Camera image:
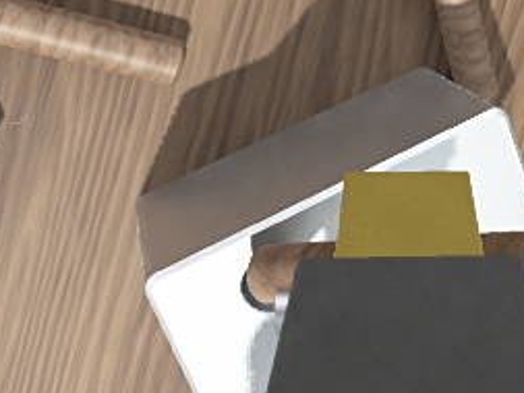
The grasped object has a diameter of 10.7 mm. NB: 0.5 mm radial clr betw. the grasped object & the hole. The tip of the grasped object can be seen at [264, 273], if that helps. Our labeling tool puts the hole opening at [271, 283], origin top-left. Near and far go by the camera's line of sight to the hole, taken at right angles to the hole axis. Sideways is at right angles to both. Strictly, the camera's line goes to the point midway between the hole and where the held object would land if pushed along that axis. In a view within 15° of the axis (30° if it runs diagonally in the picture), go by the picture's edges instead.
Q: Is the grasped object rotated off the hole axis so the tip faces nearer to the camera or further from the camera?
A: Further
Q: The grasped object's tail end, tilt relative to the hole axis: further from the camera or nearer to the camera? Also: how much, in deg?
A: Nearer, 8 degrees
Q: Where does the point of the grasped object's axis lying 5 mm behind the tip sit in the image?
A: [281, 273]
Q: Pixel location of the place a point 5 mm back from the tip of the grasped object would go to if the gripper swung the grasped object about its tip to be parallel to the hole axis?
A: [270, 285]
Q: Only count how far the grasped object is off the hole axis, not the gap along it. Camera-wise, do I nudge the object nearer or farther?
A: farther
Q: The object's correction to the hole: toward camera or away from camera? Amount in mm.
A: Away from camera, 4.2 mm.
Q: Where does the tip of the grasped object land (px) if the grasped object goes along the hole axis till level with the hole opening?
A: [261, 266]
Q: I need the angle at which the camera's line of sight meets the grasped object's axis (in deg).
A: 38 degrees
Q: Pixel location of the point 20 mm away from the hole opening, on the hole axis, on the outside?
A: [293, 333]
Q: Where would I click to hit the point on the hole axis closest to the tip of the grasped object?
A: [274, 290]
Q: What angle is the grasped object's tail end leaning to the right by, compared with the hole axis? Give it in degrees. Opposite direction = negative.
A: 34
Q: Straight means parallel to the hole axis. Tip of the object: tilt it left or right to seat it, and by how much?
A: Right by 34°
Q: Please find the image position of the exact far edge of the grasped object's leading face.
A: [274, 291]
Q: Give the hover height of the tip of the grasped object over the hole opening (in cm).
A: 0.33 cm
